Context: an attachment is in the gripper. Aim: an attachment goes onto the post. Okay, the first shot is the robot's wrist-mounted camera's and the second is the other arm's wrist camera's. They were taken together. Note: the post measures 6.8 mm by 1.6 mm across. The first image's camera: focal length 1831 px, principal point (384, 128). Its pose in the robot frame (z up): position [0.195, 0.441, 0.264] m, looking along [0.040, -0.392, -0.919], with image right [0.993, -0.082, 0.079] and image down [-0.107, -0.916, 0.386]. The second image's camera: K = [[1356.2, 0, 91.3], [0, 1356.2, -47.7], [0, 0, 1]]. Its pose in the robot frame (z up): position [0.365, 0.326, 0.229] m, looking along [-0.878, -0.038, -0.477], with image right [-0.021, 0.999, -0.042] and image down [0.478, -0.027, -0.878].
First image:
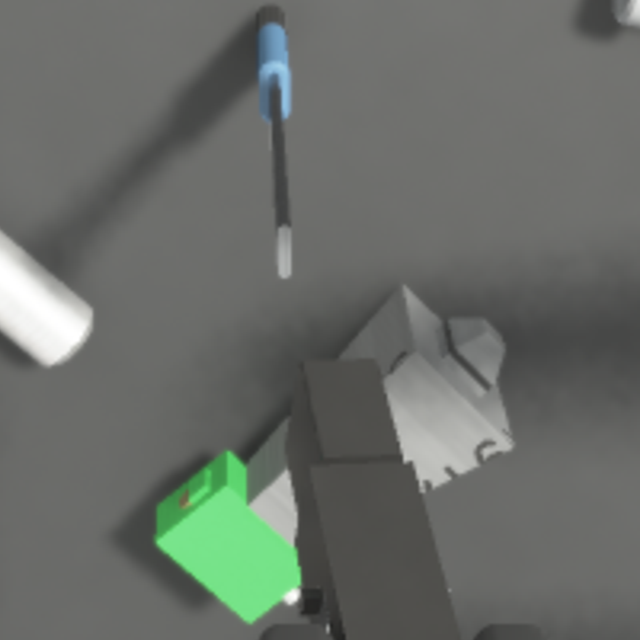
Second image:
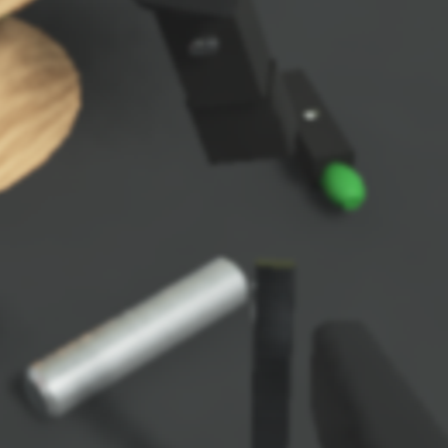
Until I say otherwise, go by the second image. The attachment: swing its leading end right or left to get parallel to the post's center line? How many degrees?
Left, 15°
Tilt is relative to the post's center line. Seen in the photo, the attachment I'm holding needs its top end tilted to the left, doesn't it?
No
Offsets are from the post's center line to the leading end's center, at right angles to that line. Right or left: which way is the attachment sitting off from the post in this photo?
left
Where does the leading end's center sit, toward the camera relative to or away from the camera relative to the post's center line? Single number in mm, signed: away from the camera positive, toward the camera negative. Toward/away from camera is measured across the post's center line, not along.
-3.9
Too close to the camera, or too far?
Too close.
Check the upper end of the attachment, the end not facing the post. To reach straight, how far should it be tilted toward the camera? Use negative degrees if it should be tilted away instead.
-7°
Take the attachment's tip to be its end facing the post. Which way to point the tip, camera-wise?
Toward the camera.
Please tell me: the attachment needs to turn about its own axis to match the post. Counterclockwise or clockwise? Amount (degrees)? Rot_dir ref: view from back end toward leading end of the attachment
Counterclockwise, 6°
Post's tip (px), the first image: (284, 251)
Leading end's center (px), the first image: (329, 403)
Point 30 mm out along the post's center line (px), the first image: (293, 386)
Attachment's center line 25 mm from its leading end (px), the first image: (375, 601)
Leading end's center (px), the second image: (253, 143)
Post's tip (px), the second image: (275, 263)
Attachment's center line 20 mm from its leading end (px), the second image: (218, 46)
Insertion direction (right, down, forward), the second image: [0.04, 0.88, 0.48]
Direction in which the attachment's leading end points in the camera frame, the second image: [0.32, 0.79, 0.53]
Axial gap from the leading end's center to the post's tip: 27.2 mm
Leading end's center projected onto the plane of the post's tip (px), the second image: (251, 277)
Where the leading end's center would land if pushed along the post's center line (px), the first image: (317, 281)
